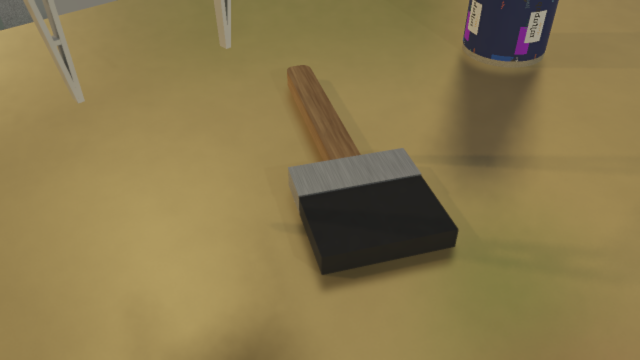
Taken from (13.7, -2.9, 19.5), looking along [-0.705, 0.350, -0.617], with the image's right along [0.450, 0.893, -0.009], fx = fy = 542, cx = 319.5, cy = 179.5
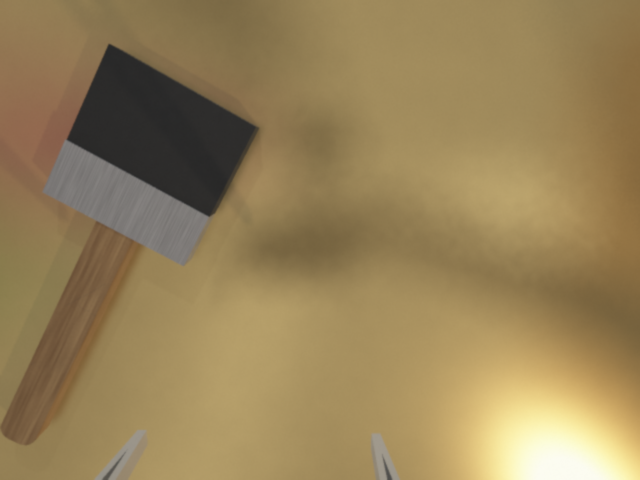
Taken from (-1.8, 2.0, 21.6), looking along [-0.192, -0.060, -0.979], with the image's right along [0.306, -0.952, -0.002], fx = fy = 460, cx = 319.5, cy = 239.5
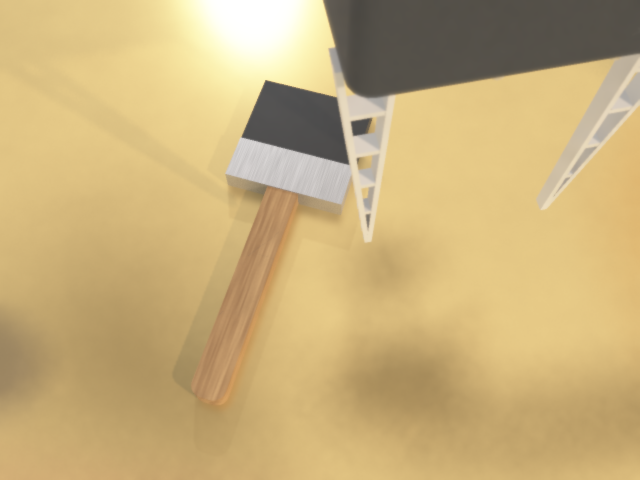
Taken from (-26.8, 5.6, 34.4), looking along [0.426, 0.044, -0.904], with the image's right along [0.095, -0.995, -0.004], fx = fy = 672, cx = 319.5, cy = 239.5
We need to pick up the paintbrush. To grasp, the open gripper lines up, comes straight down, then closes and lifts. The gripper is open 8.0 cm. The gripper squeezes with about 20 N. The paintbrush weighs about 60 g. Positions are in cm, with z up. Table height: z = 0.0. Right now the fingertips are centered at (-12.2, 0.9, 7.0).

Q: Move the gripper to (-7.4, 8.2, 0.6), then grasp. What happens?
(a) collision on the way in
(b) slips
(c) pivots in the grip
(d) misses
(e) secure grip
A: e

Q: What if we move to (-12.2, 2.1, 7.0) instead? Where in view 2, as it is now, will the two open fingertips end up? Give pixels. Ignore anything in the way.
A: (116, 428) and (341, 431)
